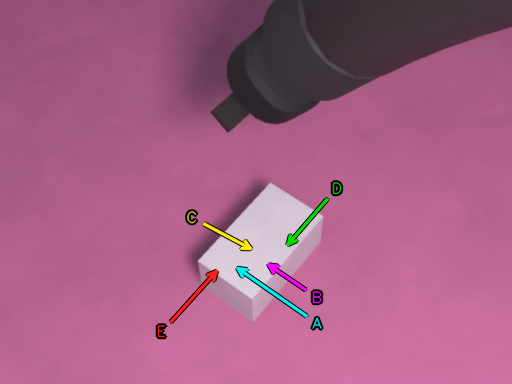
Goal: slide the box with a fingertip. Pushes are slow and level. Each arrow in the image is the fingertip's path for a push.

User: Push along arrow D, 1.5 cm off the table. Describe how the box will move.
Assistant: It slides, and turns clockwise by about 20° (seen from above).
